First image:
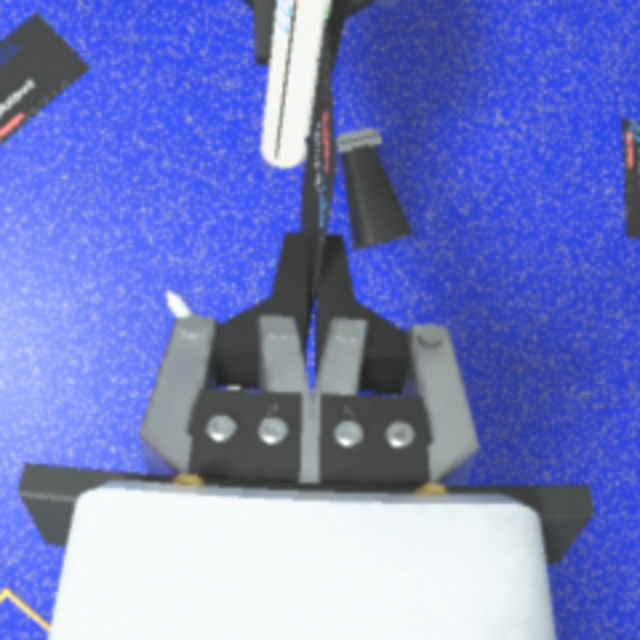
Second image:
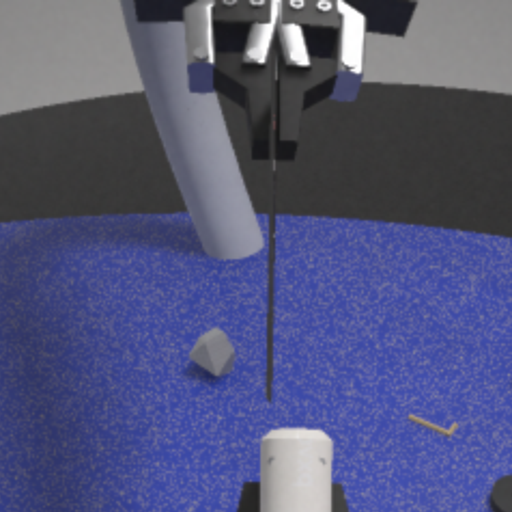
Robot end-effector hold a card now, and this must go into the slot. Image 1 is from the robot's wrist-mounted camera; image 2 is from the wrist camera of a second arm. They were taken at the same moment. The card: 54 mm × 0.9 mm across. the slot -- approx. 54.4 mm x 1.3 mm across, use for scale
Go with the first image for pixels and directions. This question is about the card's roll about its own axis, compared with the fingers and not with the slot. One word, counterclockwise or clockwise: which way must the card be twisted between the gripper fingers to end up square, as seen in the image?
counterclockwise

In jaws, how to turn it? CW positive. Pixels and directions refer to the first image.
-5°

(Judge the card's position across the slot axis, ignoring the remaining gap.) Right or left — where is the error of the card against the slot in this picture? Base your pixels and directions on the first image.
Right

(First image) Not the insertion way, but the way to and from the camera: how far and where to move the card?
2.5 mm closer to the camera

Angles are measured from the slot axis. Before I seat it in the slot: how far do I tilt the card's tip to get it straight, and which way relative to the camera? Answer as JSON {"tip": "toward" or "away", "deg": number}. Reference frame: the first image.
{"tip": "toward", "deg": 5}

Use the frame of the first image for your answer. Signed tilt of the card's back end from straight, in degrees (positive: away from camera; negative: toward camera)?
-5°
